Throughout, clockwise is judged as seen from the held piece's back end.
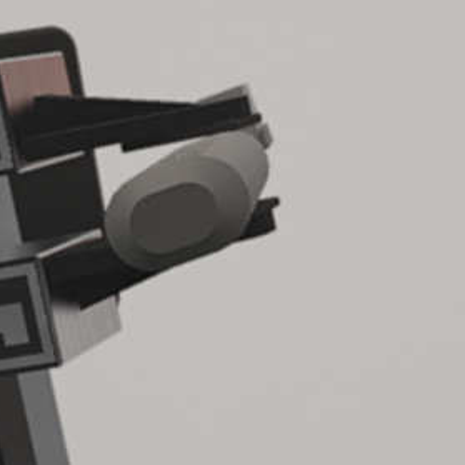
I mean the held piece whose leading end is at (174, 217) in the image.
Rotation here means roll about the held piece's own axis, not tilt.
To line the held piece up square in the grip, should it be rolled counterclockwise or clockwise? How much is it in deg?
counterclockwise, 8°
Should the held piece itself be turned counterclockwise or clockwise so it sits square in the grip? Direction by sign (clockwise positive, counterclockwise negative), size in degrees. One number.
-8
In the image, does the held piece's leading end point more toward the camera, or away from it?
toward
